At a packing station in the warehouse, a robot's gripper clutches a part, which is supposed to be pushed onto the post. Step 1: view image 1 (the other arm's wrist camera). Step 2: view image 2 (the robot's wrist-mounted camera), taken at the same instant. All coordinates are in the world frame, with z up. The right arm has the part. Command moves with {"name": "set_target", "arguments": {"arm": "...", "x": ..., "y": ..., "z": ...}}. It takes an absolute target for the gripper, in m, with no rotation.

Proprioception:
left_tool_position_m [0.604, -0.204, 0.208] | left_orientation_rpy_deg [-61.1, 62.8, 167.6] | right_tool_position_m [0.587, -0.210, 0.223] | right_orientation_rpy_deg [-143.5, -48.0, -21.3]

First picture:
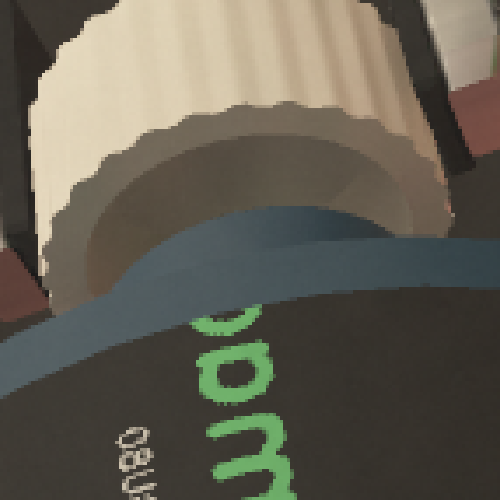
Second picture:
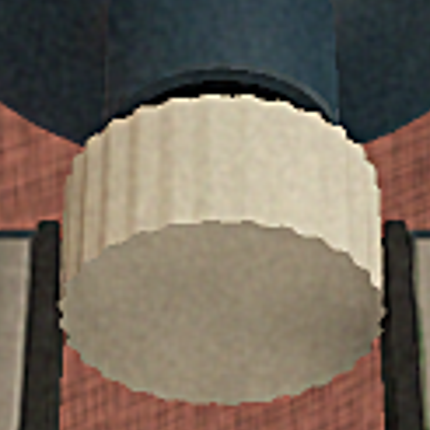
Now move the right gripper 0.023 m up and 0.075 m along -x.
{"name": "set_target", "arguments": {"arm": "right", "x": 0.512, "y": -0.210, "z": 0.246}}
